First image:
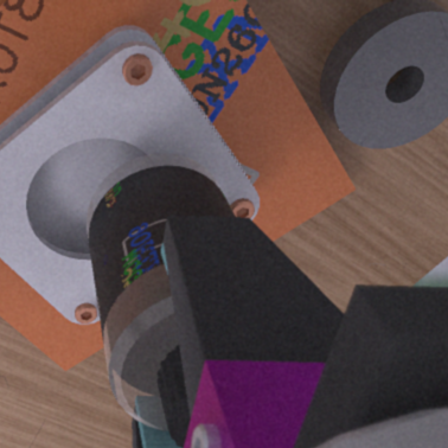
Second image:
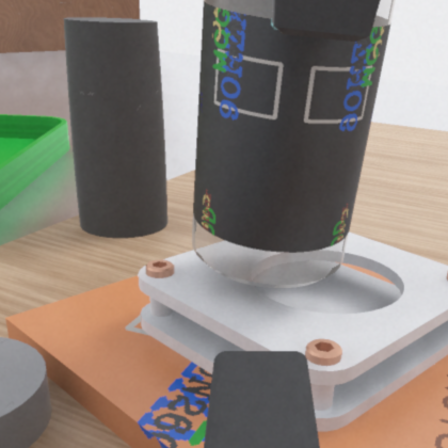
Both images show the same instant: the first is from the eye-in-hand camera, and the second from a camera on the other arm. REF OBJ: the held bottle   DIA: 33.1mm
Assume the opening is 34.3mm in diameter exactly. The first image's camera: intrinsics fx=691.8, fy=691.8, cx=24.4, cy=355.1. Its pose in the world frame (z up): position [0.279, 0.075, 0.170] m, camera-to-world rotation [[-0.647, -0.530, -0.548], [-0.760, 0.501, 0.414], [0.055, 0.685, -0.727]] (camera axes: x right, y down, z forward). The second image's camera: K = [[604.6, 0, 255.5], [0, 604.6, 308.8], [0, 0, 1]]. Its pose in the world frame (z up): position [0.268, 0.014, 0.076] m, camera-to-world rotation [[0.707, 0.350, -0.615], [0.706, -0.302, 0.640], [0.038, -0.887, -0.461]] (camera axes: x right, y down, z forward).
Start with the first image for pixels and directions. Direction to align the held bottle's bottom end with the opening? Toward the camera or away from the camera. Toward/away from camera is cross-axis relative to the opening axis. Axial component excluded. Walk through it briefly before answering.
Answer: The first image: leading end at [153, 215], opening at [94, 203]
The second image: leading end at [266, 254], opening at [326, 278]
Let g be the gap along the axis, d the offset away from the first image's camera, and s the offset to the right in the first image
s ≈ 12.7 mm
In the first image it looks 6.6 mm out along the axis: 0.53 g + 0.85 d - 0.06 s = 6.6
In the second image it looks 4.0 mm out along the axis: 0.91 g + 0.34 d - 0.22 s = 4.0
Solving: g = 5.5 mm, d = 5.2 mm
So: toward
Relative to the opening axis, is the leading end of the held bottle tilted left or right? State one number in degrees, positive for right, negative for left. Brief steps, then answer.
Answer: Leading end at [153, 215]
10 mm back along its center line: [159, 235]
If it were straight, that would be at [161, 238]
The difference has a component of 0.9 px left
At about 4.42 px/mm, that's 0.9 / 4.42 = 0.2 mm
Its back end leans asin(0.2 / 10) = 1° that way, so its leading end points right
So: +1
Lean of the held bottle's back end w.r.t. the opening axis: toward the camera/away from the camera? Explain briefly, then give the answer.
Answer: If it were straight, the held bottle would be seen about 34° from end-on
It's seen about 28° from end-on
Its back end leans 34 - 28 = 6° toward the camera, so its leading end points away from the camera
So: toward
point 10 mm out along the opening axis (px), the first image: [100, 225]
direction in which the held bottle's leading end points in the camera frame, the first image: [0.00, -0.61, 0.79]
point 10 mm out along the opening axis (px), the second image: [331, 236]
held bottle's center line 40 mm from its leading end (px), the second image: [291, 61]
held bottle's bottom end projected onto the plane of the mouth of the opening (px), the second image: [265, 277]
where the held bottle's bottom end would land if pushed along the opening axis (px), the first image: [149, 203]
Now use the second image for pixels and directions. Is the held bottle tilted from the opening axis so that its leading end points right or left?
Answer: left
